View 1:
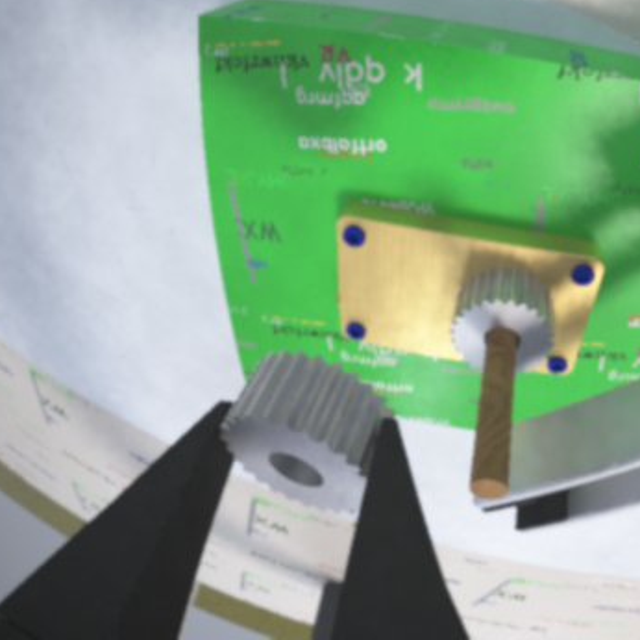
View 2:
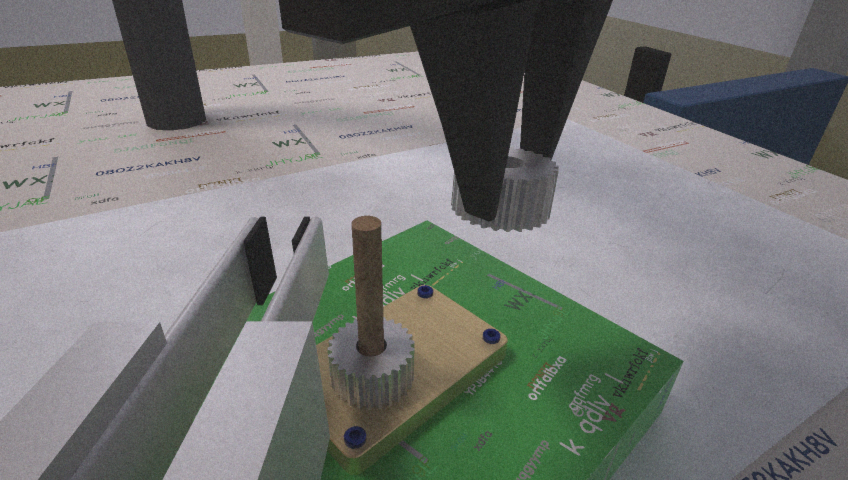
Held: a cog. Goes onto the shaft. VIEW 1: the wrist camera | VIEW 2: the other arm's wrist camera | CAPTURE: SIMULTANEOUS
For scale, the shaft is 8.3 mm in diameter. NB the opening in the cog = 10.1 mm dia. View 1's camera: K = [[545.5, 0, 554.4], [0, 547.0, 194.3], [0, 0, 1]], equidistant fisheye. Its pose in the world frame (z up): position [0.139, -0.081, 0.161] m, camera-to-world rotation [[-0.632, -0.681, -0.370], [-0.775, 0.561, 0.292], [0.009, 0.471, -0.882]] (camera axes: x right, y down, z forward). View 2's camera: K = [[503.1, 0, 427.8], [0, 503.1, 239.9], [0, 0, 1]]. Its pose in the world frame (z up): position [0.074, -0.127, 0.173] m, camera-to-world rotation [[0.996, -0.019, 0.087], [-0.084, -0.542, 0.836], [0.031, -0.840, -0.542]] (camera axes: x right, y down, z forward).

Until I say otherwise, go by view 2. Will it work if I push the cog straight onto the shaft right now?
No. Swing the cog's rear end 5° toward the viewer, pivoting on its leading end. Shift the cog 3.77 cm to the left and 0.86 cm toward the viewer. Then push it straight on.
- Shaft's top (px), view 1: x=488, y=489
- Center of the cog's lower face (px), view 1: x=324, y=405
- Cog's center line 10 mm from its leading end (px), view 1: x=304, y=449
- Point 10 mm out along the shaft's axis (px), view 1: x=485, y=531
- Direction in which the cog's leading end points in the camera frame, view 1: [0.07, -0.49, 0.87]
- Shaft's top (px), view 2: x=366, y=223
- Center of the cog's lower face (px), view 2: x=500, y=209
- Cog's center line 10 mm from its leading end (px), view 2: x=504, y=177
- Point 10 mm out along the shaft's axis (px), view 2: x=365, y=190
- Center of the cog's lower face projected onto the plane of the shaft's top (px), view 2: x=499, y=213
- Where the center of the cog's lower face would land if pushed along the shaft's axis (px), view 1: x=326, y=400
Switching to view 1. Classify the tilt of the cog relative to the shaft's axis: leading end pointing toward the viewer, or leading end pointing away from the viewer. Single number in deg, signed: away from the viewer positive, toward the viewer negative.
-3
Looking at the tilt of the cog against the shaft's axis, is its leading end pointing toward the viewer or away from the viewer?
Toward
